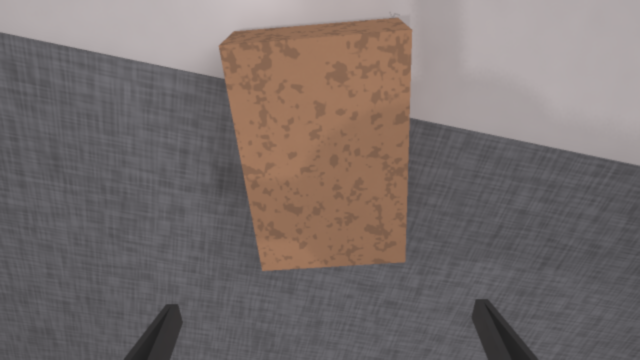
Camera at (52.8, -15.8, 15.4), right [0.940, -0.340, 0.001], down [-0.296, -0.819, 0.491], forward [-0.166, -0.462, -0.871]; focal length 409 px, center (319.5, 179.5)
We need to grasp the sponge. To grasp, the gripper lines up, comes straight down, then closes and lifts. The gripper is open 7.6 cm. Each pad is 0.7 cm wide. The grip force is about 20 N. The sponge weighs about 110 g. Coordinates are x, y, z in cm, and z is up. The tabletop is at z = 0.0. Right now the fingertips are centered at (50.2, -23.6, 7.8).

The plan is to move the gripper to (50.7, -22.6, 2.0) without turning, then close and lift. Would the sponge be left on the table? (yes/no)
no
